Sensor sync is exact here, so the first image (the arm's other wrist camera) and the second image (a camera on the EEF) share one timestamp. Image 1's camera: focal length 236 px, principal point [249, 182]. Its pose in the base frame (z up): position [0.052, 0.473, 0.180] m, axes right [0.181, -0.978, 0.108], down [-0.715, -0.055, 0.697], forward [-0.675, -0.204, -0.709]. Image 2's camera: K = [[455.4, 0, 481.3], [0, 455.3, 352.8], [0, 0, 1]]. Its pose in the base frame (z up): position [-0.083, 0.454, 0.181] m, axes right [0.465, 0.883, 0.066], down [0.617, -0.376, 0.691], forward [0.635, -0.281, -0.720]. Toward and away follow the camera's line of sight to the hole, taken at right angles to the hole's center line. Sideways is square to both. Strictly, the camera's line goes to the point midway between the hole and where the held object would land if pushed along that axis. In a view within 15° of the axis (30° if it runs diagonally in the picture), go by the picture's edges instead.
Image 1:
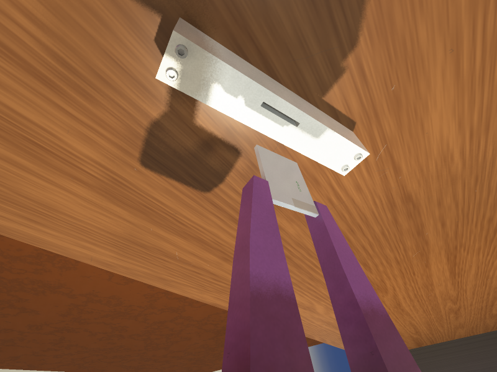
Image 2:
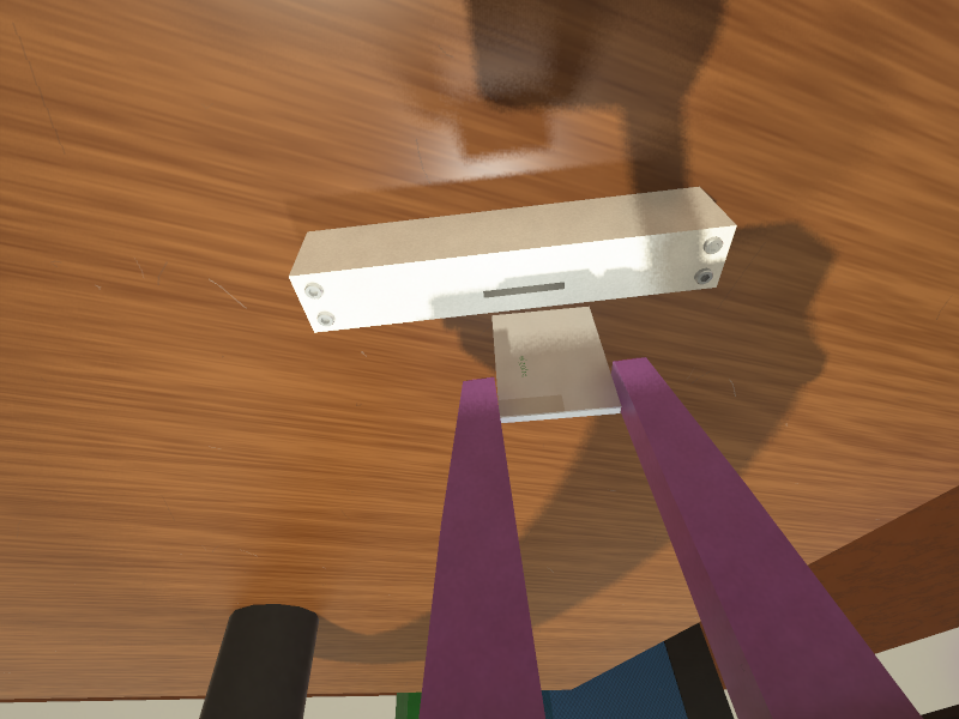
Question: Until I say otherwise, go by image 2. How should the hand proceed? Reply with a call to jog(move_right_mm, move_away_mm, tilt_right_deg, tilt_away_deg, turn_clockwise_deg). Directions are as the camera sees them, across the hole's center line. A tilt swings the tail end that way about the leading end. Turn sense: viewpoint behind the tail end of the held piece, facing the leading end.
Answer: jog(-2.8, 9.5, 2, 0, 0)
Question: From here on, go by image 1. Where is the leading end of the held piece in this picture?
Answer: [276, 155]
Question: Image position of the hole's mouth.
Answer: [281, 115]
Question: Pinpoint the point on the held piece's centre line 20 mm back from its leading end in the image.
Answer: [287, 186]
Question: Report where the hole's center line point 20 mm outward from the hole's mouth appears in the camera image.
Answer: [289, 136]
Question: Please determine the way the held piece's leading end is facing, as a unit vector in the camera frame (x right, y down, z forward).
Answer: [-0.14, -0.71, 0.69]
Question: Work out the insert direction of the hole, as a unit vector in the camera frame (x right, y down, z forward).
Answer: [-0.11, -0.70, 0.71]
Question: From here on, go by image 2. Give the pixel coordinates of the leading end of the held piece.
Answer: [540, 313]
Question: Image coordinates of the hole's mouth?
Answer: [523, 290]
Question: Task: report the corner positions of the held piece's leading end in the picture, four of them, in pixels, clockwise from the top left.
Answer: [491, 315], [589, 305], [588, 312], [492, 321]
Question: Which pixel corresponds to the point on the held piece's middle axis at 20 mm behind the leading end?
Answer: [551, 371]
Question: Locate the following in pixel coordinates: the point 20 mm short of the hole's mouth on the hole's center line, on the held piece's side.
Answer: [533, 333]
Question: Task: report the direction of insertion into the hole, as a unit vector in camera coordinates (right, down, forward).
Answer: [-0.07, -0.69, 0.72]
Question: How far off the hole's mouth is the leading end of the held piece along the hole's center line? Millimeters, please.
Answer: 23.6 mm
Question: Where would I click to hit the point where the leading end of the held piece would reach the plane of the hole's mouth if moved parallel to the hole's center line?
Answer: [527, 261]
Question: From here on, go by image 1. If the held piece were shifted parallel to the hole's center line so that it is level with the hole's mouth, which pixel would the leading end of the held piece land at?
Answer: [268, 128]
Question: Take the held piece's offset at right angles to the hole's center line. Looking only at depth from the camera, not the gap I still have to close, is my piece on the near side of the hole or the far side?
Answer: It's on the far side.
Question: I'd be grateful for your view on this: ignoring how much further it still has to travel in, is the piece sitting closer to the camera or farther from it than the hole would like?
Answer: farther
